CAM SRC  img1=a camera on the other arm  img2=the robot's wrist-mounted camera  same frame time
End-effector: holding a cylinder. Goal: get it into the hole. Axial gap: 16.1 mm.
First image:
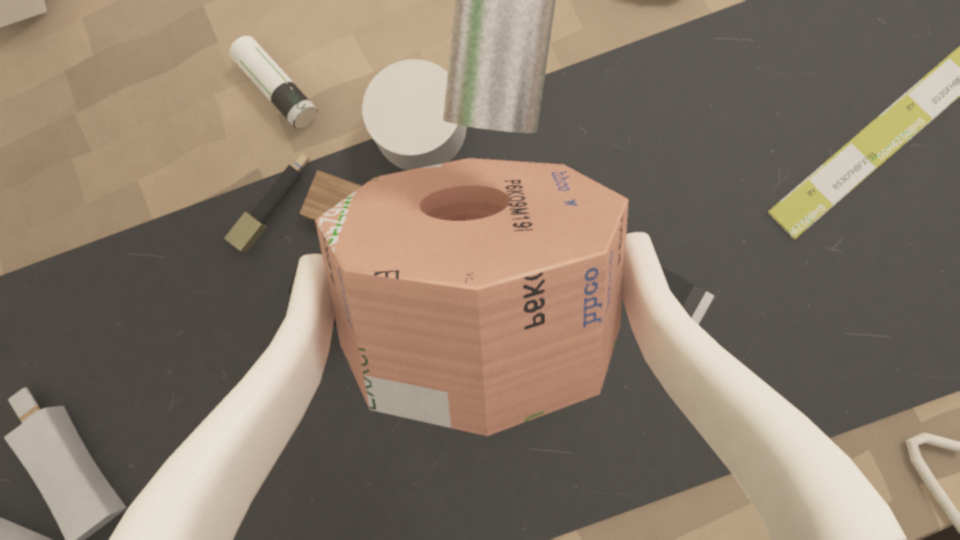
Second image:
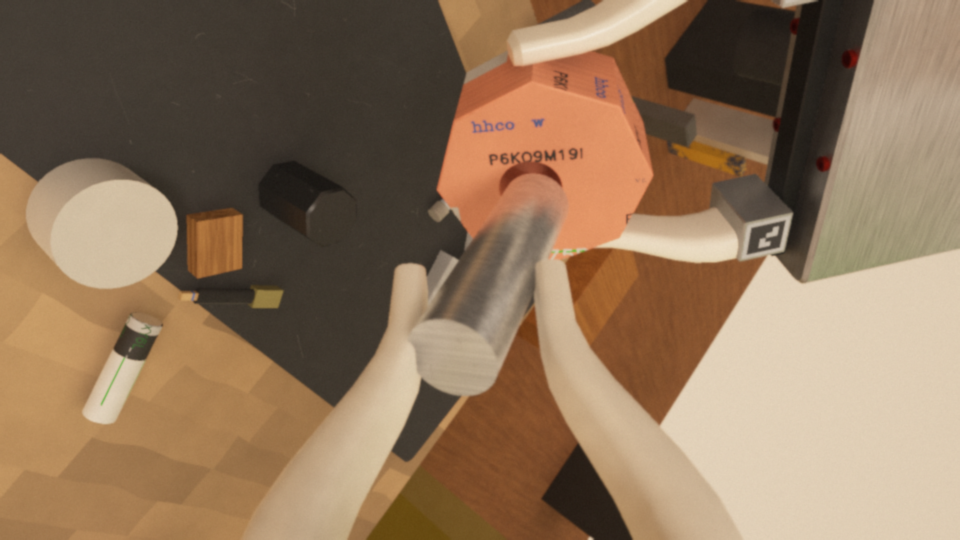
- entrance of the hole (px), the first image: [464, 202]
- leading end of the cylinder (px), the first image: [489, 125]
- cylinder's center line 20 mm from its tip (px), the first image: [504, 10]
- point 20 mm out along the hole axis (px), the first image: [457, 103]
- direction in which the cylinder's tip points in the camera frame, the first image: [-0.12, 0.95, 0.30]
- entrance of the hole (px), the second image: [530, 188]
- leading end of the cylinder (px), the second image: [535, 204]
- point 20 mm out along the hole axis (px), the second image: [527, 231]
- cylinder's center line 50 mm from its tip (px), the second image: [476, 313]
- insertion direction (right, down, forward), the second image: [0.10, -0.67, 0.74]
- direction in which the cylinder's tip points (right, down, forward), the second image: [0.31, -0.52, 0.80]
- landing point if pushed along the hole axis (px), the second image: [537, 171]
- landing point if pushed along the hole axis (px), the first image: [493, 205]
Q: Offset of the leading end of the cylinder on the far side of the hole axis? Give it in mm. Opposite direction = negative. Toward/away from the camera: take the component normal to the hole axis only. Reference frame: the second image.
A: -6
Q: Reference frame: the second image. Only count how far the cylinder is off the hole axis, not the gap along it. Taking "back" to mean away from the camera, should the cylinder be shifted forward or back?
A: back
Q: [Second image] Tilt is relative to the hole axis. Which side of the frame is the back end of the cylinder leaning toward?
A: Left
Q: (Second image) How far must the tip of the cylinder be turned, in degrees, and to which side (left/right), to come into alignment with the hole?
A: 12 degrees, left
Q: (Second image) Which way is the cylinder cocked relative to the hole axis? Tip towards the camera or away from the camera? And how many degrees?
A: away, 9°
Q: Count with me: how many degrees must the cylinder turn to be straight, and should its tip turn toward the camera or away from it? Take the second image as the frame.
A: 9 degrees, toward the camera.
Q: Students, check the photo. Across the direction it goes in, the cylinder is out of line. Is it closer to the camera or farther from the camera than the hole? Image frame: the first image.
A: Closer
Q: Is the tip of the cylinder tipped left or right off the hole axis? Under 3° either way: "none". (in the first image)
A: left
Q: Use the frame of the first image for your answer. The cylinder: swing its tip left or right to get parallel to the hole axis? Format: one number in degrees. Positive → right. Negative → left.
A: +10
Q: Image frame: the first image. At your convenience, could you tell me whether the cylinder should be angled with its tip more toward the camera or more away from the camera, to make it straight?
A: Away
